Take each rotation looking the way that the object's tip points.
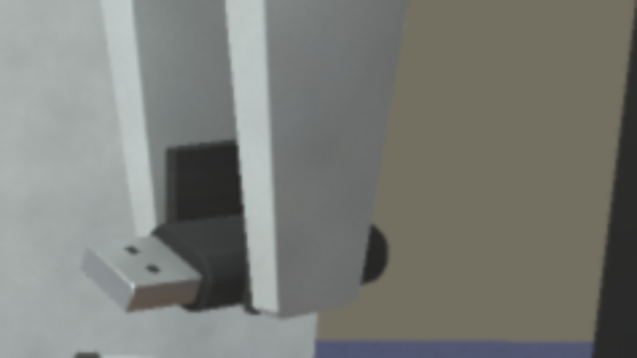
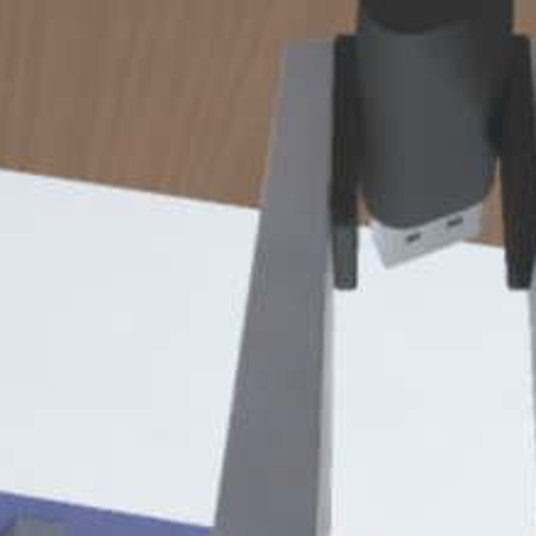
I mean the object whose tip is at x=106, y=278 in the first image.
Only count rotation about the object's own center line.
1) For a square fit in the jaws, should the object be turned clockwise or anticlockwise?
clockwise
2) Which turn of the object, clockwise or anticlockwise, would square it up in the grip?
clockwise
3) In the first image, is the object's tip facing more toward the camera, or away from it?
toward
